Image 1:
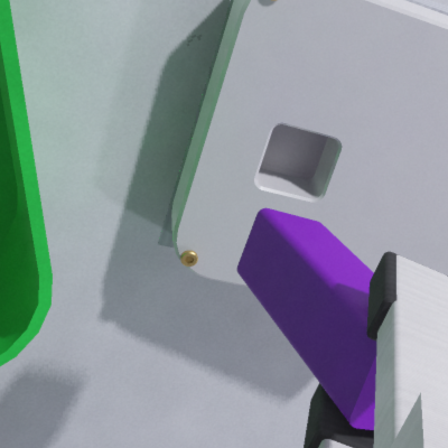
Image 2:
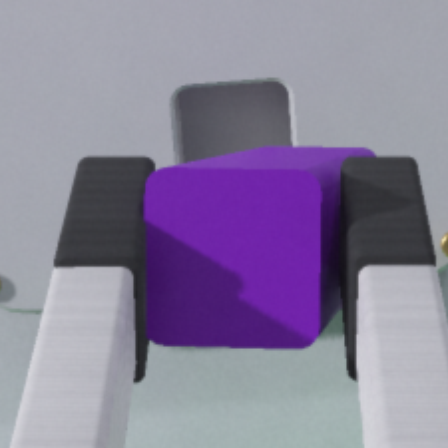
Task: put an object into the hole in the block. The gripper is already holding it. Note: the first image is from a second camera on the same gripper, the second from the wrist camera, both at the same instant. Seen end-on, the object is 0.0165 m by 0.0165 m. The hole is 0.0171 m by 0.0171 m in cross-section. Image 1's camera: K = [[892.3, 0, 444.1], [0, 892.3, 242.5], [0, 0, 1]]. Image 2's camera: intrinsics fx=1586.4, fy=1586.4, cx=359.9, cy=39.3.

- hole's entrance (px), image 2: (235, 141)

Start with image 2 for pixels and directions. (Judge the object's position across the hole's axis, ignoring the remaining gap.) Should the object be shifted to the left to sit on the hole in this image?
Yes

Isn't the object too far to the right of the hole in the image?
Yes

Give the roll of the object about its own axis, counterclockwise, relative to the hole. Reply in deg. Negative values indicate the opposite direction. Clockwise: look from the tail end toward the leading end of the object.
-4.7

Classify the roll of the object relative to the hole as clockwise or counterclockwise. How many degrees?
clockwise, 4.7°
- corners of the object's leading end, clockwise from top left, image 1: (259, 205), (326, 223), (300, 288), (234, 274)

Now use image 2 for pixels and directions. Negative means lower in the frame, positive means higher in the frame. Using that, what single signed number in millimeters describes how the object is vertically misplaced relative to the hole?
-3.9 mm

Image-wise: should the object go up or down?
Up
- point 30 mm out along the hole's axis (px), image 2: (232, 185)
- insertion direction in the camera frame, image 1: [-0.28, -0.47, 0.84]
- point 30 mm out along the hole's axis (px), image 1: (317, 217)

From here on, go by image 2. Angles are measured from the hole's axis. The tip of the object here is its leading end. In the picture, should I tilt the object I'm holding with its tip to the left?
Yes

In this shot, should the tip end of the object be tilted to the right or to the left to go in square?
It should be tilted to the left.
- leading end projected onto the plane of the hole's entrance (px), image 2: (308, 166)
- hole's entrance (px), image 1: (298, 163)
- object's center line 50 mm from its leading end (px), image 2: (254, 244)

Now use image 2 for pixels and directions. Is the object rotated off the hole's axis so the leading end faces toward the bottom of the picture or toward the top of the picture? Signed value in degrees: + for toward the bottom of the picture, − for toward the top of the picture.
9.2

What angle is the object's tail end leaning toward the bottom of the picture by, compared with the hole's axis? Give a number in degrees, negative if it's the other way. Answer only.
-9.2
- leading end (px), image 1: (280, 248)
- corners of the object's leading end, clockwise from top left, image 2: (254, 145), (378, 147), (376, 273), (252, 270)
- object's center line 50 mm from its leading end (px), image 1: (373, 351)
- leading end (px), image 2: (315, 209)
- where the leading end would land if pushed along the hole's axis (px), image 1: (267, 196)

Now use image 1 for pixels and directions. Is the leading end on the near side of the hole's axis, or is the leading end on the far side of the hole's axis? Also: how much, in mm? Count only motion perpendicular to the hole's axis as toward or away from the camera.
far side, 6.3 mm

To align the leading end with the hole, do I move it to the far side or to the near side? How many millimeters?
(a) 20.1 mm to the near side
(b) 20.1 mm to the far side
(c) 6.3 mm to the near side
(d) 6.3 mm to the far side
c
